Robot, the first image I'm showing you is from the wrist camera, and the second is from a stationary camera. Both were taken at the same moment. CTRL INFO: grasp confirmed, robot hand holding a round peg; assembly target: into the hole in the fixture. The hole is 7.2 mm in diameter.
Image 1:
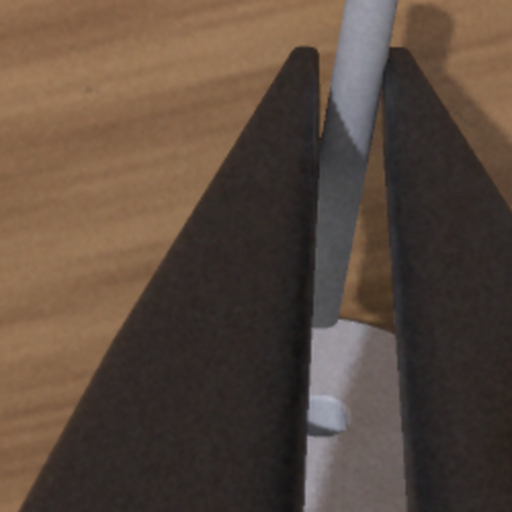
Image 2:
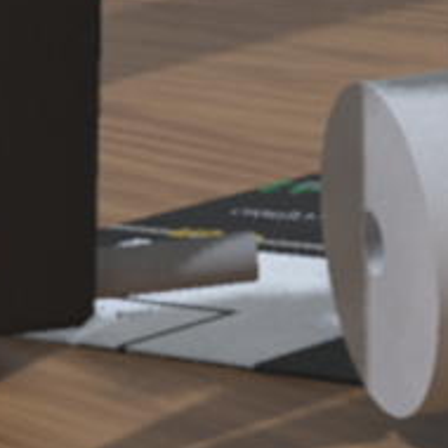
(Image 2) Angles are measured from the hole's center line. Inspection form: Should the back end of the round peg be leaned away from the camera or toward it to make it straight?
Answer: The back end should be leaned 10° toward the camera.
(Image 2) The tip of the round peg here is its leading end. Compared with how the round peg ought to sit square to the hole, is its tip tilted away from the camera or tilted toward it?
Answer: Toward it
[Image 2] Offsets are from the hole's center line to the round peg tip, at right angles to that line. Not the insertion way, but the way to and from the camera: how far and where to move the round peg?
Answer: 1 mm farther from the camera
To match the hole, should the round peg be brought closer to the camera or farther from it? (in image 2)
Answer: Farther
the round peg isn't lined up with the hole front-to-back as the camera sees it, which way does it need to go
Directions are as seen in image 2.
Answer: back, away from the camera
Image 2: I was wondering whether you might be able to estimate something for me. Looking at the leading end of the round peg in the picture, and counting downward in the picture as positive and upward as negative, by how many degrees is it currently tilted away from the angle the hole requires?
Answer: +2°
